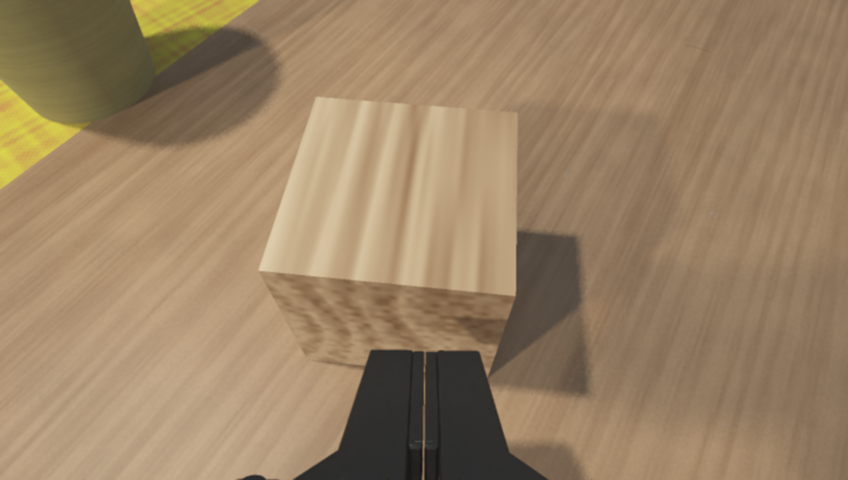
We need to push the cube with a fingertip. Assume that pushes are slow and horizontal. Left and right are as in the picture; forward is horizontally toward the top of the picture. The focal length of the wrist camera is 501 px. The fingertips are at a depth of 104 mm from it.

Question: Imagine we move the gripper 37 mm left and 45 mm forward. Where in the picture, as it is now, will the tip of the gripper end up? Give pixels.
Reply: (279, 201)

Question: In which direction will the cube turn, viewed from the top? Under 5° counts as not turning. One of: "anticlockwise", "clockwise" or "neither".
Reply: clockwise
